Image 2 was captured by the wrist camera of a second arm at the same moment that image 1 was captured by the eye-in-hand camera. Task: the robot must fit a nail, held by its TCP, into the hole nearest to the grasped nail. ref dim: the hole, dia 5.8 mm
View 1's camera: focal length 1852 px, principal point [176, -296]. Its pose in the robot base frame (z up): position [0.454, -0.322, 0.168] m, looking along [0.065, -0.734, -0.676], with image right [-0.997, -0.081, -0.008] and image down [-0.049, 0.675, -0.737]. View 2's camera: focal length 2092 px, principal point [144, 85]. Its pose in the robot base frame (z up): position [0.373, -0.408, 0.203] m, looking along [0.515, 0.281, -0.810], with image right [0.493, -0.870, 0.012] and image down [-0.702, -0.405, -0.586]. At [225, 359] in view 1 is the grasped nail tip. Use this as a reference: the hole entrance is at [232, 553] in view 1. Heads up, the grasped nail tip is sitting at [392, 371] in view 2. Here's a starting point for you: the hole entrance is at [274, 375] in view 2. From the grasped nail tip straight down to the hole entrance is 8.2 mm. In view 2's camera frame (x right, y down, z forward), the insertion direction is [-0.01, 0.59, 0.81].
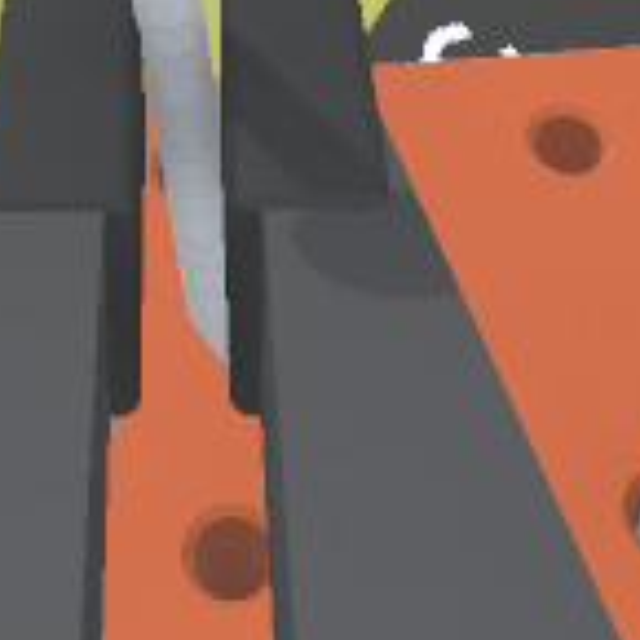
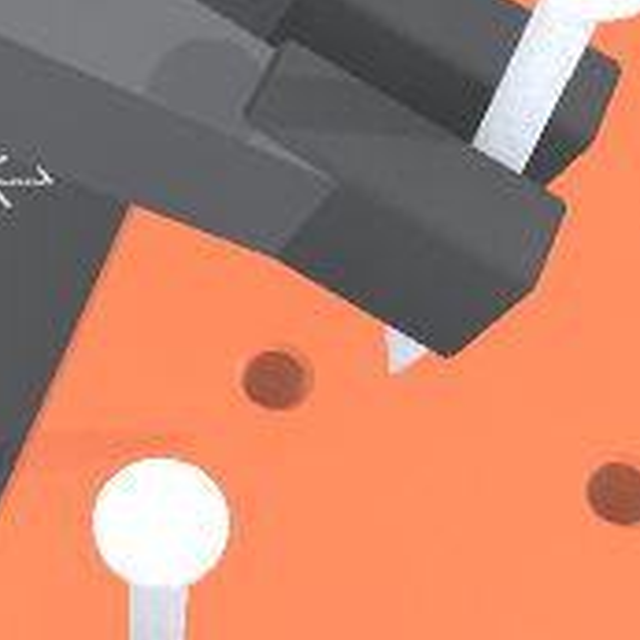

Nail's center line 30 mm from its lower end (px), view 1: [177, 65]
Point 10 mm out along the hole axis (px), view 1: [234, 489]
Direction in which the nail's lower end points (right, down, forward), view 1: [0.11, 0.80, 0.58]
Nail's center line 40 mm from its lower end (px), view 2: [536, 77]
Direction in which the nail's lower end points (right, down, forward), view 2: [-0.16, 0.62, 0.77]
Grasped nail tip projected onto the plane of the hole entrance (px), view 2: [382, 415]
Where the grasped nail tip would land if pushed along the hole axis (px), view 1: [224, 414]

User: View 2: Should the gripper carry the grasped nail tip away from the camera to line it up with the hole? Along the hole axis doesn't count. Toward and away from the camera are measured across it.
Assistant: Yes

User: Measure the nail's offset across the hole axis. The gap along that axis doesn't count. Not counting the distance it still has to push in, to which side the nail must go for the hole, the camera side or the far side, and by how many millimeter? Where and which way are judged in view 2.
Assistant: To the far side, 1.9 mm.

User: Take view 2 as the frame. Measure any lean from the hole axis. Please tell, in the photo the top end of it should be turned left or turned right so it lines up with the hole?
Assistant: left

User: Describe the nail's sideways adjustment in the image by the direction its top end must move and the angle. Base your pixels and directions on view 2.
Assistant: Left, 8°

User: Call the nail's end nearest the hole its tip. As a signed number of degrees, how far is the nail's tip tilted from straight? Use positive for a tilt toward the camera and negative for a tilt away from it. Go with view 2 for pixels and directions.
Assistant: +4°

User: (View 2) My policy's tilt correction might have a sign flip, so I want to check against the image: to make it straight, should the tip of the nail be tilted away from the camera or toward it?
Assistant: The tip should be tilted away from the camera.

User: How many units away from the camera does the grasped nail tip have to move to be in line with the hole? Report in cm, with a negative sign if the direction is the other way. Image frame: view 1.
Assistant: -1.00

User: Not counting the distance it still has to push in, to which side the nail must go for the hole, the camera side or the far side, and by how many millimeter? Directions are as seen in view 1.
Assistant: To the camera side, 10.0 mm.
